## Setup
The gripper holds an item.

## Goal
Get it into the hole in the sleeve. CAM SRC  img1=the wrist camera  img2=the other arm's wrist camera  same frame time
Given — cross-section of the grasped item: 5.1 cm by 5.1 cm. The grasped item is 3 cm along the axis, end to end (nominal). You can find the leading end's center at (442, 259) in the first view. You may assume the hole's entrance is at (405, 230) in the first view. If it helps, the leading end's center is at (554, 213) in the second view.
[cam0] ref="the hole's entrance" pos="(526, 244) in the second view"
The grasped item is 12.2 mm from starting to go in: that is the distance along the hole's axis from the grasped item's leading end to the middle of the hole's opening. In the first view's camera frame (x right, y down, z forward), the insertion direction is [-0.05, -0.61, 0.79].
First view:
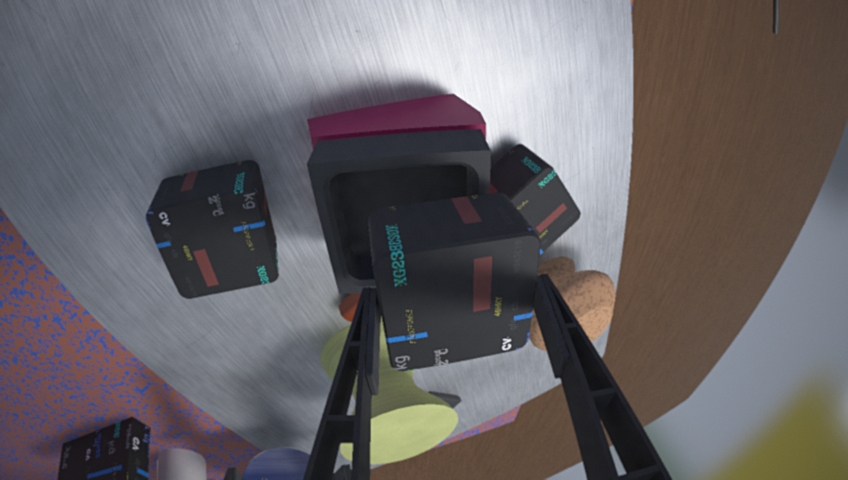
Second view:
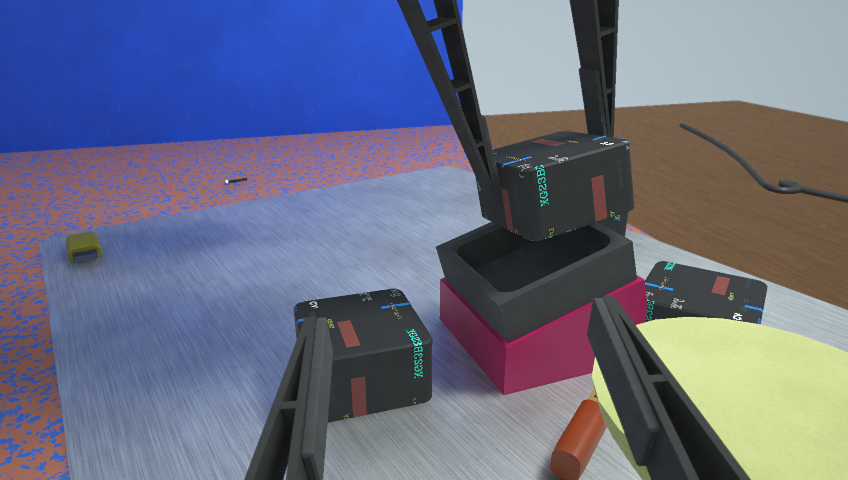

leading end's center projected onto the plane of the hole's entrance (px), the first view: (440, 239)
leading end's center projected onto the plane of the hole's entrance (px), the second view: (558, 236)

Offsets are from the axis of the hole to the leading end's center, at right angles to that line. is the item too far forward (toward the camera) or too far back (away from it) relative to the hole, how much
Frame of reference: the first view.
too far back, 5.7 mm
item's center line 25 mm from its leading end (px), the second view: (547, 159)

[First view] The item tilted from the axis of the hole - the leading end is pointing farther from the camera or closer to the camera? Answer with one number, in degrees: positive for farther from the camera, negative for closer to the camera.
7

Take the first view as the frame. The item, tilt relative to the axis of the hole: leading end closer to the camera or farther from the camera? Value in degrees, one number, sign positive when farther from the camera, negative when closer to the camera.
7
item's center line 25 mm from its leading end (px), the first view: (458, 301)
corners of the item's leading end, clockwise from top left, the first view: (369, 210), (506, 192), (501, 298), (386, 317)
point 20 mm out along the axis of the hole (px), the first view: (405, 264)

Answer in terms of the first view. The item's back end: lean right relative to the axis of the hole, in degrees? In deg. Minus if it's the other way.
7
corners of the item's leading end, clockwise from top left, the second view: (481, 216), (570, 189), (636, 209), (534, 242)

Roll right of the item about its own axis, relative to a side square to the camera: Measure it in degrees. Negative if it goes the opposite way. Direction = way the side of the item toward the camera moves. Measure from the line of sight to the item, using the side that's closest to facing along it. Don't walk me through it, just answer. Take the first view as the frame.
15
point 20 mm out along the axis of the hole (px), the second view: (517, 205)
